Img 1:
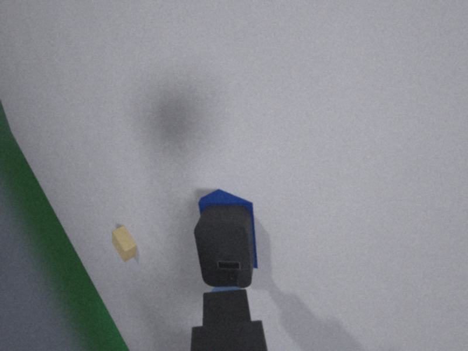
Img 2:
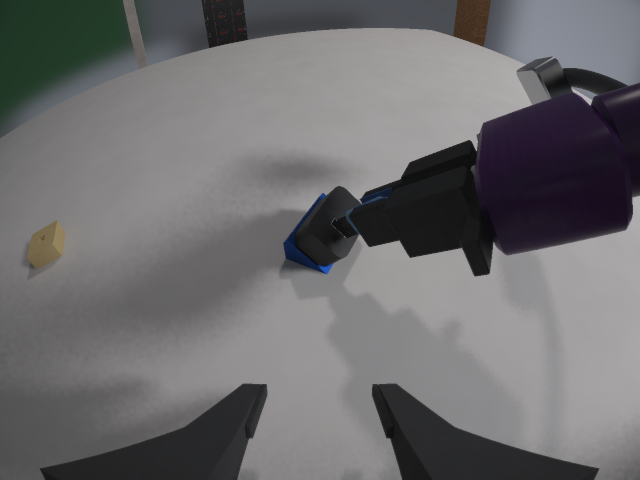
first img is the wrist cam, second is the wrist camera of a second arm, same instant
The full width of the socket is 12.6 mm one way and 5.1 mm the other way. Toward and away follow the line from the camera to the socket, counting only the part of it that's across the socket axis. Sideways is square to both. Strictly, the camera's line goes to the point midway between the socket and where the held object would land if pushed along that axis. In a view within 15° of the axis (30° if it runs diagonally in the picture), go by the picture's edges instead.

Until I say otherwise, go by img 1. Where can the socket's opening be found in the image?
[228, 265]
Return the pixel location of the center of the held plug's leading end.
[227, 274]
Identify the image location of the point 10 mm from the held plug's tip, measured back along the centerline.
[227, 288]
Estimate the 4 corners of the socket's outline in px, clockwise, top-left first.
[217, 261], [238, 262], [239, 269], [218, 268]
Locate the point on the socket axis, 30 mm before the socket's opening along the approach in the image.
[218, 308]
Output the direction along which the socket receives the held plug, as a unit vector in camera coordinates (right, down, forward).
[0.15, -0.42, 0.89]
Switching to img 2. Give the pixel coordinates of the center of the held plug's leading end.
[341, 228]
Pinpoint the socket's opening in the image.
[340, 228]
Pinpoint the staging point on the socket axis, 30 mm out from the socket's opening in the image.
[371, 207]
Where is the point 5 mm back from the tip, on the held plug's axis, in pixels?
[347, 226]
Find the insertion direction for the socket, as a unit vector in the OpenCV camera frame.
[-0.52, 0.35, 0.78]
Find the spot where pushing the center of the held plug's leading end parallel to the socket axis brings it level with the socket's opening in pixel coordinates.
[338, 231]
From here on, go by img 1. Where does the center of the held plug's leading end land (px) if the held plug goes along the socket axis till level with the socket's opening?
[229, 269]
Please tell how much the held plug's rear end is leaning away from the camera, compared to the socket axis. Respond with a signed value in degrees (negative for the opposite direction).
+1
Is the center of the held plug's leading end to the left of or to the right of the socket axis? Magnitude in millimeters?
1 mm right
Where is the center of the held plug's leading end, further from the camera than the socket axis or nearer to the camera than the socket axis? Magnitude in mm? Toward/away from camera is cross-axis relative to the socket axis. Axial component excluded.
3 mm further
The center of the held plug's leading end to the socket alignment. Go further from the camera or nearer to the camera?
Nearer
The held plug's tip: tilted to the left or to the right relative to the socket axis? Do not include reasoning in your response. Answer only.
Left
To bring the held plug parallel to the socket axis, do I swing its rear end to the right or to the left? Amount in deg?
8° left
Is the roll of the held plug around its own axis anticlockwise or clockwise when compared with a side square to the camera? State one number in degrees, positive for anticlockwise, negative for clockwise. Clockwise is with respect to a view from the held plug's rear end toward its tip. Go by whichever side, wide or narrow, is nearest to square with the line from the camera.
+6
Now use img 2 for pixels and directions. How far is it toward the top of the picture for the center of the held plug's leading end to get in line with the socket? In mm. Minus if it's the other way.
+1
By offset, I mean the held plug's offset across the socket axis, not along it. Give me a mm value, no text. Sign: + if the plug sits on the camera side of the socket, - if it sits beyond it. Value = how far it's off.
3
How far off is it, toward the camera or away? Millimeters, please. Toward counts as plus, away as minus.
+3 mm
